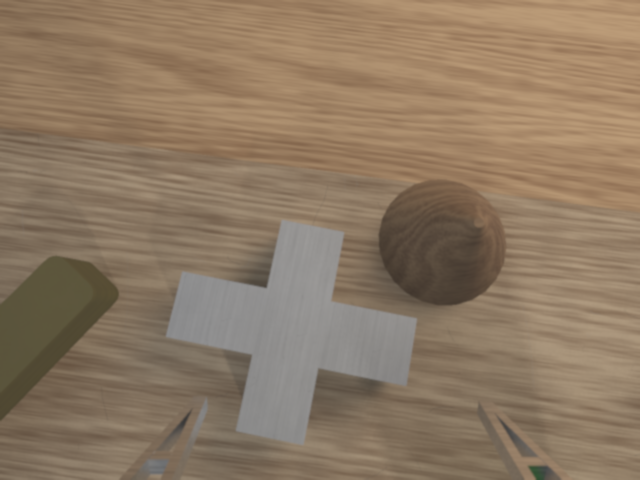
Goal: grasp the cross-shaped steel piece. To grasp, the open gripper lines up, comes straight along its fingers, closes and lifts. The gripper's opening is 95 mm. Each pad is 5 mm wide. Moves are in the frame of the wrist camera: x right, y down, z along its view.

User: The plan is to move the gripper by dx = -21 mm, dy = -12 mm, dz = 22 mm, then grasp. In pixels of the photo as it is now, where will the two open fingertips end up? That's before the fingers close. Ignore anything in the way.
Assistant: (171, 350) and (405, 354)

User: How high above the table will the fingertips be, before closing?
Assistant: 38 mm

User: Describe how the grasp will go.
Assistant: The fingers miss it, and close on air.
